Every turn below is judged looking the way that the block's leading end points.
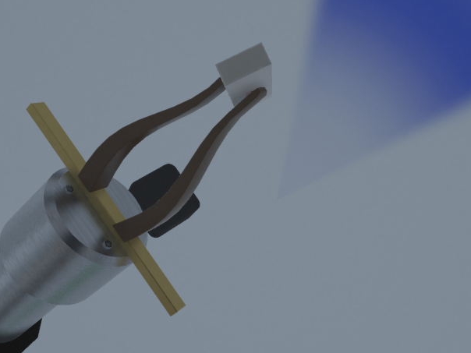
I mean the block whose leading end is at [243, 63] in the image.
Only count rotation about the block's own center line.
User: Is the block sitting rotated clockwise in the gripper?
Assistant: no
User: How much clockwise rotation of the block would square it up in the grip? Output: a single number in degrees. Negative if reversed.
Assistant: 9
